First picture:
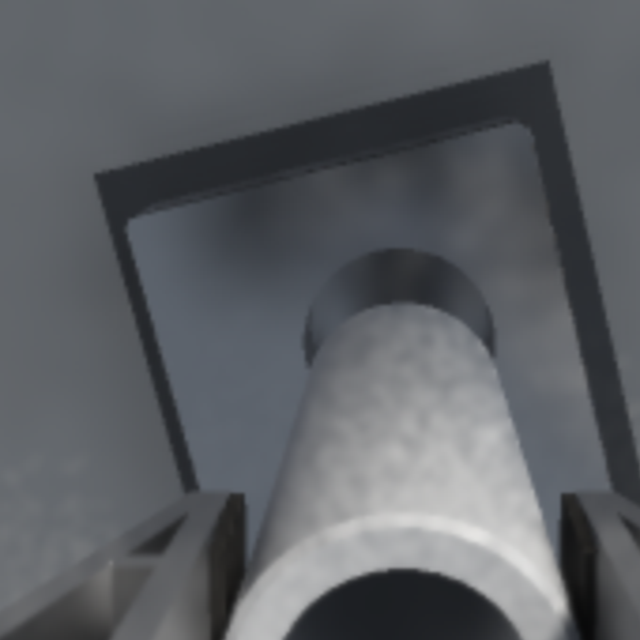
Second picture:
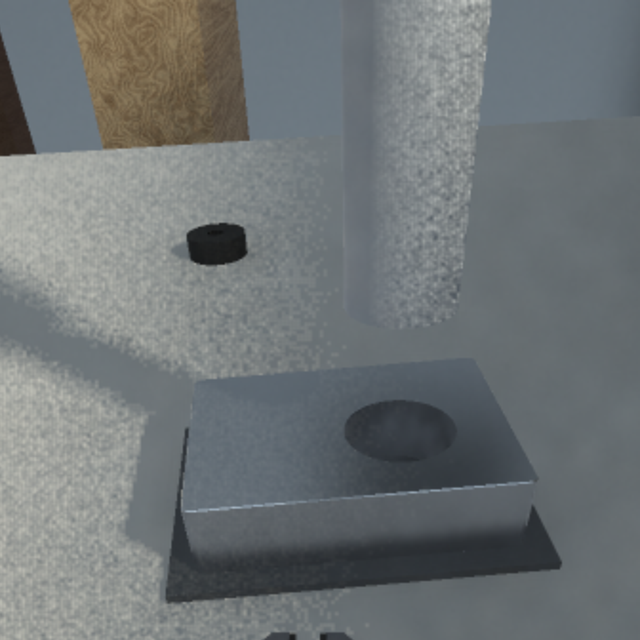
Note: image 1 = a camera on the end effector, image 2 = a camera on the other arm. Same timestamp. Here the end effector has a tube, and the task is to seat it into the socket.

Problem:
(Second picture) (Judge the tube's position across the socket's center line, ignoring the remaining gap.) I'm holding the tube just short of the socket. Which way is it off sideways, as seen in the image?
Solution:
Left.

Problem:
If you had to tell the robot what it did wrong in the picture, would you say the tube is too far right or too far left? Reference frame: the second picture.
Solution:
I'd say it's too far left.

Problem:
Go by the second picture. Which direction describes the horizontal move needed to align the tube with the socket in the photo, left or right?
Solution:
Right
